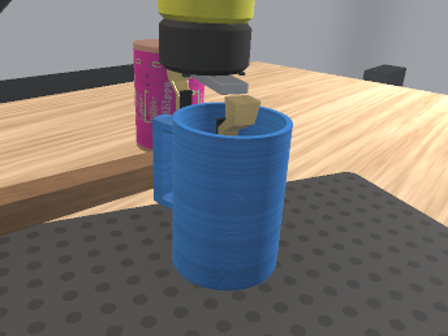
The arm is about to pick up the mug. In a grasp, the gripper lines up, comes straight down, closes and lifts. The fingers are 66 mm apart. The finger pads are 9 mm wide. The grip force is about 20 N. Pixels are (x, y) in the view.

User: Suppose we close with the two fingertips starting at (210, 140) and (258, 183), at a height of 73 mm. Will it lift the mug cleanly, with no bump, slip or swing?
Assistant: No.
